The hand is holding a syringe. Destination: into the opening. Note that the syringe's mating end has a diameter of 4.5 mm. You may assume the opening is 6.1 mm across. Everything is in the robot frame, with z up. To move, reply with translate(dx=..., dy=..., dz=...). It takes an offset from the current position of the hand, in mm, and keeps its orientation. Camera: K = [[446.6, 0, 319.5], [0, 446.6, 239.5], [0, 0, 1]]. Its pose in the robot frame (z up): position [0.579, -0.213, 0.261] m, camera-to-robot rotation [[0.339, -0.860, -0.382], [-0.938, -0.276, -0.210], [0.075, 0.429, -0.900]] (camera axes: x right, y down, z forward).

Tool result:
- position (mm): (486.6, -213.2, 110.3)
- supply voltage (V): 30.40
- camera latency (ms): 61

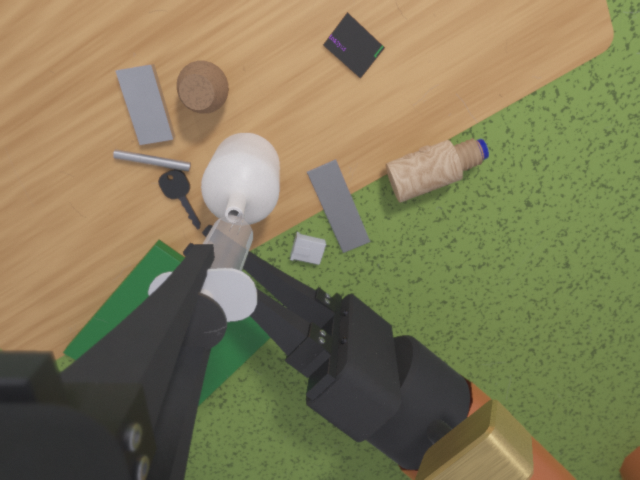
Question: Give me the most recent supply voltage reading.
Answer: 30.40 V
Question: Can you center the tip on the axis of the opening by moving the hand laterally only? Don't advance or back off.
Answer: translate(dx=-1.4, dy=3.7, dz=0.0)
